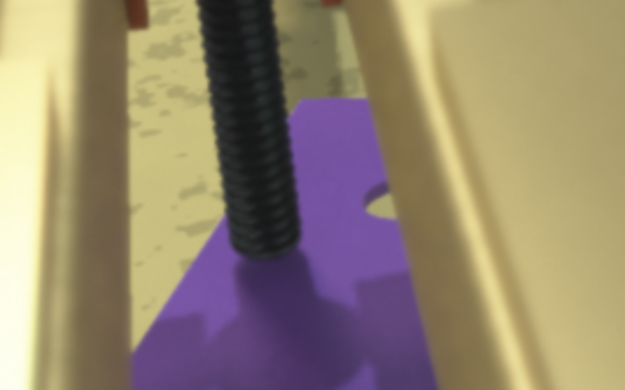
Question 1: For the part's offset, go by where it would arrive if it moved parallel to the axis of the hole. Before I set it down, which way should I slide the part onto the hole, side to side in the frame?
Right
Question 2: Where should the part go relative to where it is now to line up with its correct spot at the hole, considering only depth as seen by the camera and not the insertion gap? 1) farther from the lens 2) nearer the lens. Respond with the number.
1
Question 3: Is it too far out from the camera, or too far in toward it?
Too far in toward the camera, 8.0 mm.
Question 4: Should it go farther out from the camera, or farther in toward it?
Farther out from the camera, 8.0 mm.
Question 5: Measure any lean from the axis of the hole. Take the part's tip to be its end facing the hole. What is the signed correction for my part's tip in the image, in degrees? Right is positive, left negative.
4°
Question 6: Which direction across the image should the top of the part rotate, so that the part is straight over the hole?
Left
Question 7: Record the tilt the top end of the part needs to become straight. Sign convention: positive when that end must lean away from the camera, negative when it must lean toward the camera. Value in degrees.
5°
